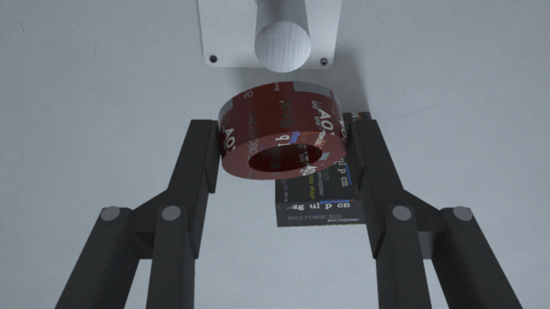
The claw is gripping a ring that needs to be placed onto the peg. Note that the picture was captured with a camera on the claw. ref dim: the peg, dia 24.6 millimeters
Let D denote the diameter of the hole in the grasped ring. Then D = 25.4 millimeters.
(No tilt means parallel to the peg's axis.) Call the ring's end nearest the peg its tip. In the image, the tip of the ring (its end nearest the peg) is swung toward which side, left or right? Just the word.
left

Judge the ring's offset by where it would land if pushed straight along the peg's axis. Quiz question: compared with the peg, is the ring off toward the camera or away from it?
Away from it

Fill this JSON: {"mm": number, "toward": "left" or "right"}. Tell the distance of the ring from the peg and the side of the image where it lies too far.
{"mm": 2, "toward": "left"}

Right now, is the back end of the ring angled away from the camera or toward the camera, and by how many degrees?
Away from the camera, 24 degrees

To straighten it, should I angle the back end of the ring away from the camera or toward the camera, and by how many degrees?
Toward the camera, 24 degrees
